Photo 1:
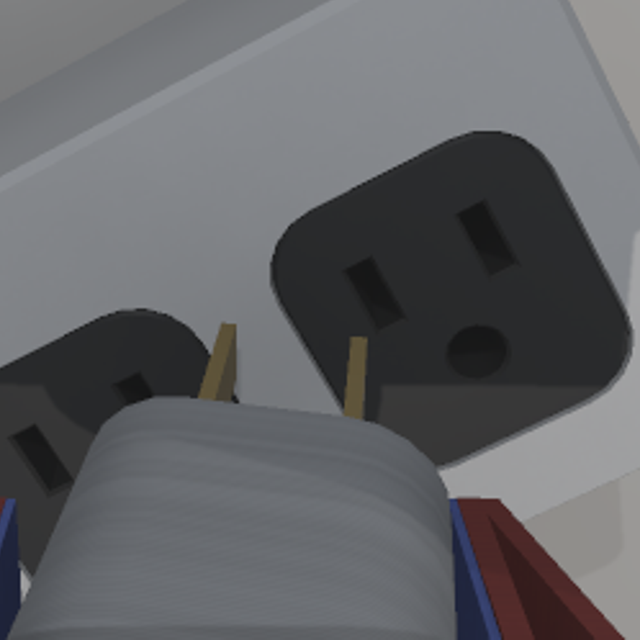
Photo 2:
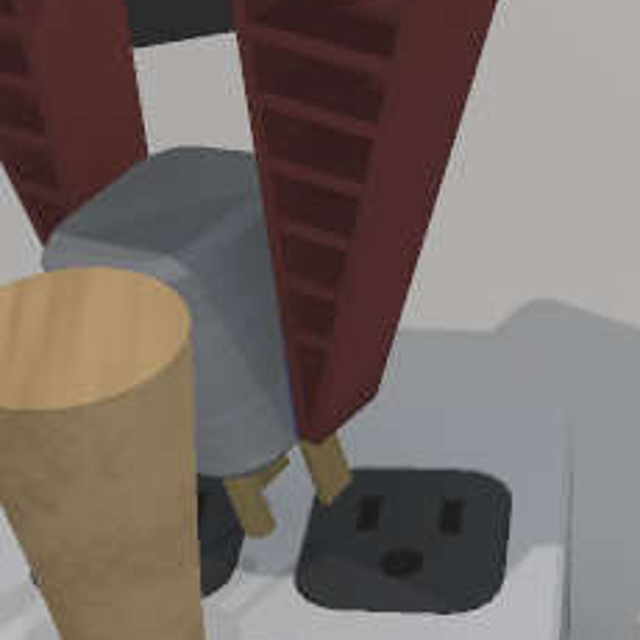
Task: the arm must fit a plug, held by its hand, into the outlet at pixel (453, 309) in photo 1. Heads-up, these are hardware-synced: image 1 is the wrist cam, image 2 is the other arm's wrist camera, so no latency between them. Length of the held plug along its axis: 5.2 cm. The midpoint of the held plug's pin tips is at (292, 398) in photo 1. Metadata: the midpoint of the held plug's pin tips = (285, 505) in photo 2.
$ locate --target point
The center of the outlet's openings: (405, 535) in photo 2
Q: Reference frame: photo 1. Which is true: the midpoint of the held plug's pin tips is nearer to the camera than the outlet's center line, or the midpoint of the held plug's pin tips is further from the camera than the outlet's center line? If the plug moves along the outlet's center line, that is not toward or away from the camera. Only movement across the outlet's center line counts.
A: further
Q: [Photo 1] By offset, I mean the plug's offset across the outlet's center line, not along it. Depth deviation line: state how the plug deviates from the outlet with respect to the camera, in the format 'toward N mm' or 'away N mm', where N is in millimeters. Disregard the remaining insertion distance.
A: away 3.1 mm
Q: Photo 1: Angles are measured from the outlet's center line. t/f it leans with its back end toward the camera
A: false
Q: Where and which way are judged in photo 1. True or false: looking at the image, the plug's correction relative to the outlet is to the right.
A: True
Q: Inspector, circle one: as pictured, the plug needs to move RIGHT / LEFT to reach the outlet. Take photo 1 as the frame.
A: Right
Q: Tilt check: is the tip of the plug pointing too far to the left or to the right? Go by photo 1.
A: right
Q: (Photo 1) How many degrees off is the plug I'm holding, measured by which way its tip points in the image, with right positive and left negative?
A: 11°
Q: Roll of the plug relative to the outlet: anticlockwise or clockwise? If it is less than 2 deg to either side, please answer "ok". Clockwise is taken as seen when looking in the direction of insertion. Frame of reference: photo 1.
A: clockwise
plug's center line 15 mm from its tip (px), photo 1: (271, 516)
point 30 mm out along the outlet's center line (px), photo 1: (545, 522)
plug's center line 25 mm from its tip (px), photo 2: (231, 370)
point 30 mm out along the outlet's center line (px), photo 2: (393, 370)
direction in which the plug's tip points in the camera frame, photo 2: [0.24, 0.73, 0.64]
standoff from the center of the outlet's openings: 4.0 mm
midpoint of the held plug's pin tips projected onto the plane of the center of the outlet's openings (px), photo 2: (288, 525)
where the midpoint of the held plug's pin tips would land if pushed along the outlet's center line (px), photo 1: (290, 375)
